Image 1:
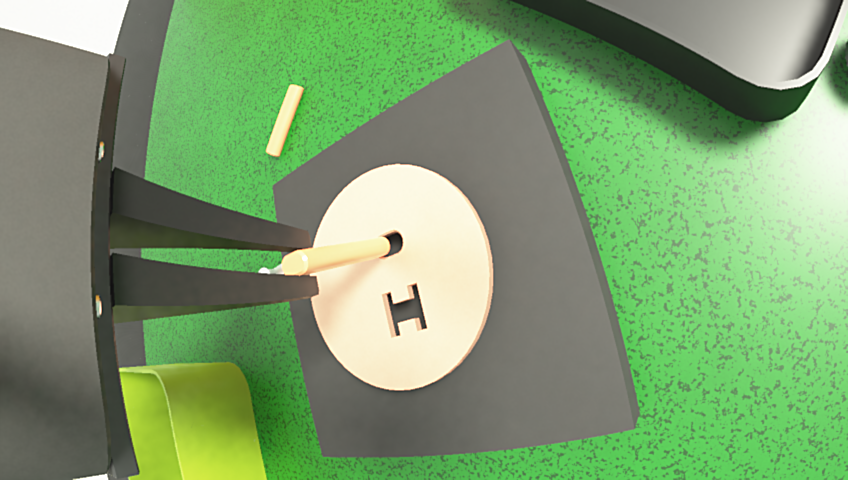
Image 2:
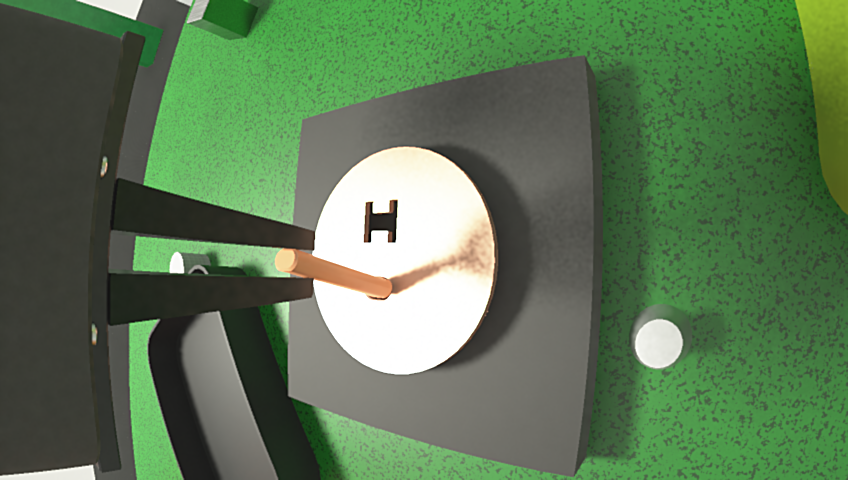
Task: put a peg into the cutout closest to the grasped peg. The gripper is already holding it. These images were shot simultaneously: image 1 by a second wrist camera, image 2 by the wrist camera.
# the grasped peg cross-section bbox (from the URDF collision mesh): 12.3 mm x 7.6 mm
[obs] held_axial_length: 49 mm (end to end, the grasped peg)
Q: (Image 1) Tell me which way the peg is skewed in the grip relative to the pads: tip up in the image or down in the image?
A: up
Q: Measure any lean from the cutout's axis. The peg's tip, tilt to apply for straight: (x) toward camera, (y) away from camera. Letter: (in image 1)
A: x
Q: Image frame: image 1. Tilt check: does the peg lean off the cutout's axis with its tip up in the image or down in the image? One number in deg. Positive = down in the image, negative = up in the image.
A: -10
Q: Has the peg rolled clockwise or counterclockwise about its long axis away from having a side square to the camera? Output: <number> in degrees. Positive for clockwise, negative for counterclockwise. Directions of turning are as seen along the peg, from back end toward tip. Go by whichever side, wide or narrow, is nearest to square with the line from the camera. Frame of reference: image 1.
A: -9
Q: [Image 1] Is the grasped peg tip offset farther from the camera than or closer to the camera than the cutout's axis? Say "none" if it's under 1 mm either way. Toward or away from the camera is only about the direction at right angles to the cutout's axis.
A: farther
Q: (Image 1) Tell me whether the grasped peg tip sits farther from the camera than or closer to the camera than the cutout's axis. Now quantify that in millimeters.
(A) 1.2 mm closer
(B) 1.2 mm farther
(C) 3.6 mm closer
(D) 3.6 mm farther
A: D
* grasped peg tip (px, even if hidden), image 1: (378, 247)
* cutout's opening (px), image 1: (388, 244)
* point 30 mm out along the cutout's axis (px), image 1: (336, 238)
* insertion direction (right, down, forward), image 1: [0.55, 0.08, 0.83]
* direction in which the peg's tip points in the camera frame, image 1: [0.47, -0.10, 0.88]
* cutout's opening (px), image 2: (377, 288)
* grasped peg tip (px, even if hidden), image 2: (381, 288)
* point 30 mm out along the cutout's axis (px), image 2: (324, 289)
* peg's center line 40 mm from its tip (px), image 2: (306, 265)
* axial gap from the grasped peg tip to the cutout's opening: 2.0 mm
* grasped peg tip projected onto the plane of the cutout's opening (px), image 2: (384, 288)
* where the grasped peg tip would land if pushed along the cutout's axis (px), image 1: (381, 248)
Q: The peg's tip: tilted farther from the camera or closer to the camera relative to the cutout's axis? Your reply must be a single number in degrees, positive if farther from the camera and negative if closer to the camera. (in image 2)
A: -1
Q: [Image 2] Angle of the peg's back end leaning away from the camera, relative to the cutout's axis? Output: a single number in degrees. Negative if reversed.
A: 1
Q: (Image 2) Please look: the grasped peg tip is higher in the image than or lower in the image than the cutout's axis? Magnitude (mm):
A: lower, 0.1 mm
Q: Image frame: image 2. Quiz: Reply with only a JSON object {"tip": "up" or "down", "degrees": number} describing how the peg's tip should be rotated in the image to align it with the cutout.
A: {"tip": "up", "degrees": 12}
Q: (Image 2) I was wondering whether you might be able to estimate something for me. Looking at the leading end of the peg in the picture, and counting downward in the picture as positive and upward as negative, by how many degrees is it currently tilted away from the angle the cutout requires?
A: +12°
